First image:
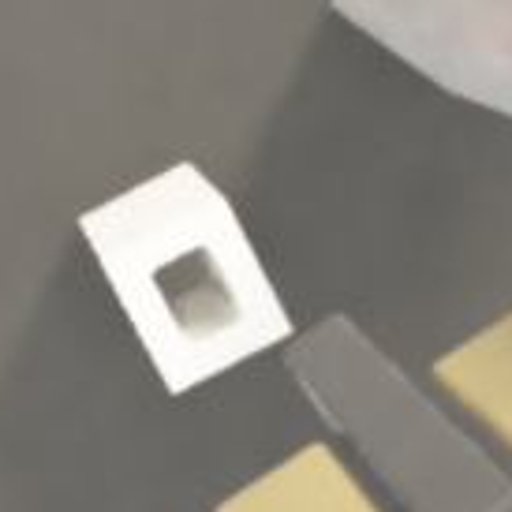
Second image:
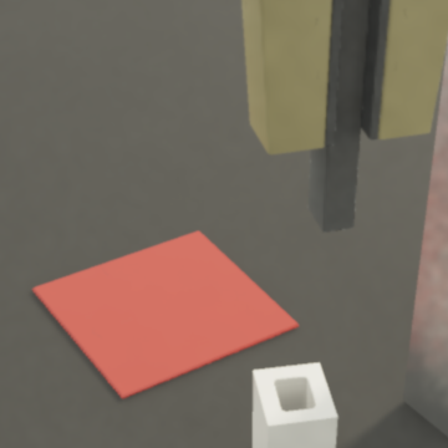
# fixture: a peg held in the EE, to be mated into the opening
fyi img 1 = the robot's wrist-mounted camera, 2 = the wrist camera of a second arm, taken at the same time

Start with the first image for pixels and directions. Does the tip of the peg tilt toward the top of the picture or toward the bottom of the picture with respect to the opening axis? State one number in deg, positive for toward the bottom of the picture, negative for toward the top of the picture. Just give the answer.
0
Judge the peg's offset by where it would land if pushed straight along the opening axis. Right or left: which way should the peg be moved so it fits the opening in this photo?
left
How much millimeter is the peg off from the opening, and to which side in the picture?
4.1 mm to the right
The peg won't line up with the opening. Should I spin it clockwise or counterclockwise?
Spin it 7° clockwise.
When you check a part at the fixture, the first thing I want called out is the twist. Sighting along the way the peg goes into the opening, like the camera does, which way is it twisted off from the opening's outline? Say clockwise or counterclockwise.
counterclockwise
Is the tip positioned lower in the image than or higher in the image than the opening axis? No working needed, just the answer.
Higher
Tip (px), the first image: (335, 370)
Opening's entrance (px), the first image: (197, 295)
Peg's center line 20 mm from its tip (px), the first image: (410, 453)
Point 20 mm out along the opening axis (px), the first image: (237, 348)
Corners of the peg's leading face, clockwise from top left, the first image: (277, 350), (338, 309), (393, 390), (333, 430)
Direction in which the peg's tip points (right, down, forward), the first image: [0.01, -0.19, 0.98]
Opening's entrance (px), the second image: (294, 393)
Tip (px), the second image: (330, 218)
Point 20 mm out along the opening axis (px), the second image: (298, 305)
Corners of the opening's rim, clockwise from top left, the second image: (272, 379), (306, 375), (317, 407), (281, 411)
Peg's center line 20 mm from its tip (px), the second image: (337, 105)
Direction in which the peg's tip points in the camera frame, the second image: [-0.05, 0.76, 0.65]
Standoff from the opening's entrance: 36.7 mm
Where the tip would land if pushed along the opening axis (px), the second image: (320, 388)
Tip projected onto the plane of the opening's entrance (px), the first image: (241, 267)
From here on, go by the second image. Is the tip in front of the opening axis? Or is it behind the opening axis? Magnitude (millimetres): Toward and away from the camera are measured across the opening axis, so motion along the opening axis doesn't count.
1.6 mm behind
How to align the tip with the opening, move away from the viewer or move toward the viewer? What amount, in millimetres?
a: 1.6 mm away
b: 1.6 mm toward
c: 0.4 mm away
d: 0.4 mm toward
b
